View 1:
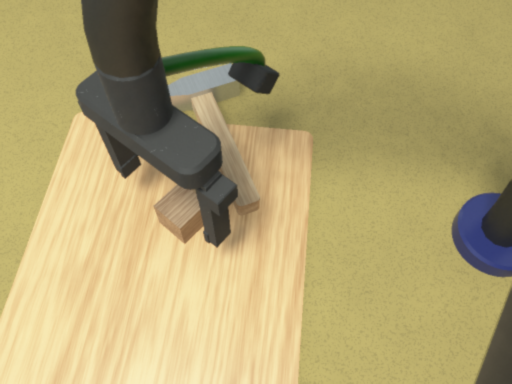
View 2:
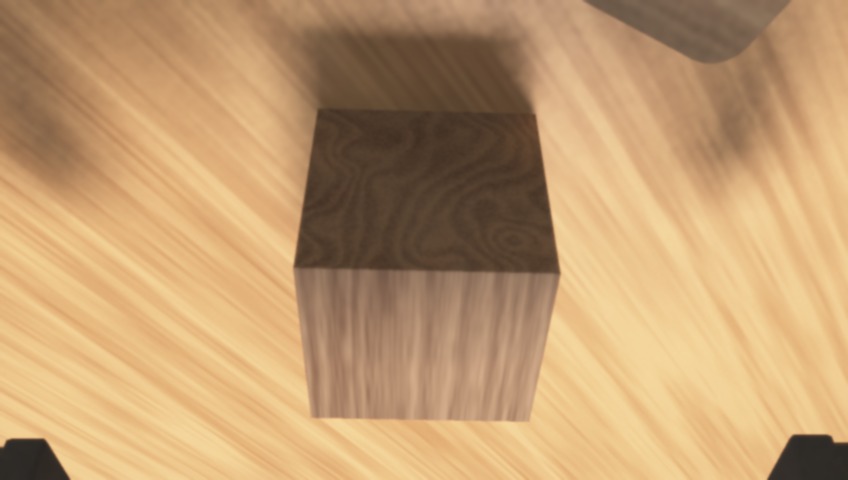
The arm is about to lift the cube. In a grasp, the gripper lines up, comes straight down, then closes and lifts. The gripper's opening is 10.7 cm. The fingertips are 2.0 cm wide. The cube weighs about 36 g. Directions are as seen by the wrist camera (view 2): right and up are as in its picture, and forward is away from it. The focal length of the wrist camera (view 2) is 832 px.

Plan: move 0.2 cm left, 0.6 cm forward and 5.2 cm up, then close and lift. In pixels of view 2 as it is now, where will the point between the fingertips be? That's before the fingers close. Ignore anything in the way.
(403, 143)

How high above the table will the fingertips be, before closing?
1.6 cm

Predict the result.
It's held firmly, and lifts cleanly.
